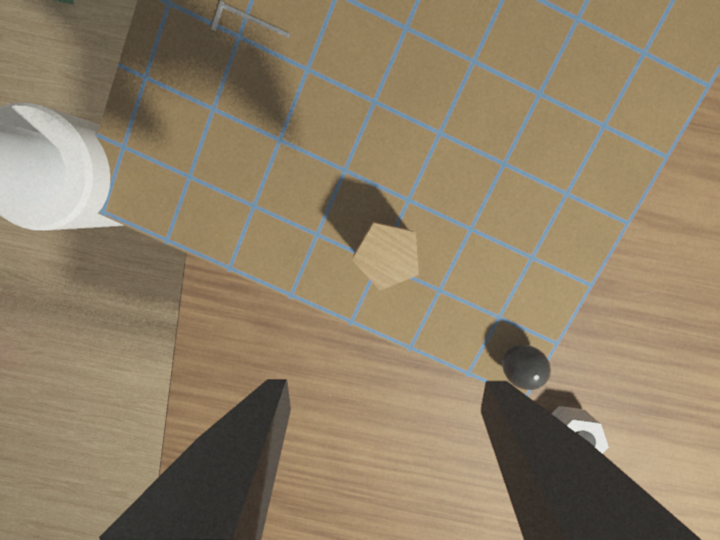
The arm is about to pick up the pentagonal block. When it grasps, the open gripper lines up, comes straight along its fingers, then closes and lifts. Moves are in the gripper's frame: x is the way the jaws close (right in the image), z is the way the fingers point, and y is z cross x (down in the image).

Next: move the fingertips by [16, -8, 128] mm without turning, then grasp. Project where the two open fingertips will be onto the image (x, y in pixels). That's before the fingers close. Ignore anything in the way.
[347, 252] and [452, 251]

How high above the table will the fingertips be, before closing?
27 mm

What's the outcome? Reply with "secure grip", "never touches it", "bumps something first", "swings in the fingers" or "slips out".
secure grip
